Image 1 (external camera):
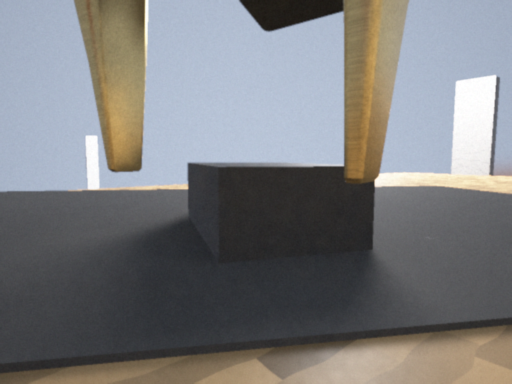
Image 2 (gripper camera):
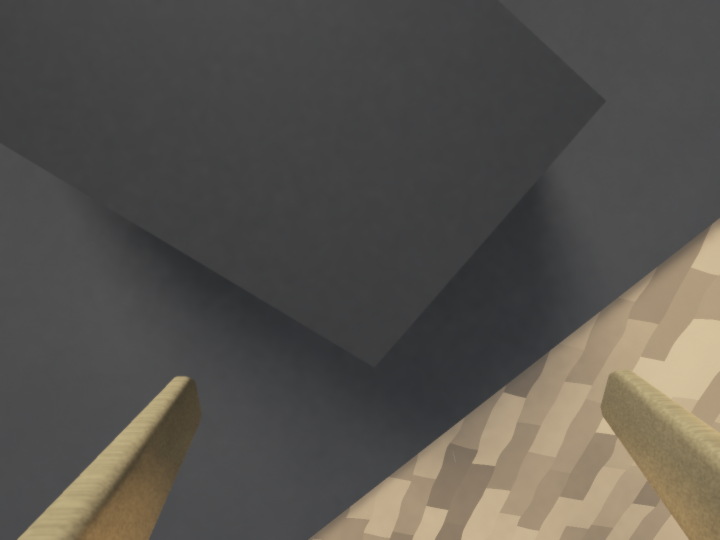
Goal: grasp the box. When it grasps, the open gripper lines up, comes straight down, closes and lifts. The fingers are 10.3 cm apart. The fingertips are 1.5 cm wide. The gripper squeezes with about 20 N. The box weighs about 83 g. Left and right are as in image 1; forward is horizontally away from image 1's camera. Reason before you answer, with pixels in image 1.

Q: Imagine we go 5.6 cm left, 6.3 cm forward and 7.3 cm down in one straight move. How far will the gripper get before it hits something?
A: Path of the gripper's tip: (212, 175) to (128, 300)
Height above the table: 3.6 cm to -3.7 cm
After 5.5 cm, a finger hits the table at (261, 270).
Answer: About 5.5 cm
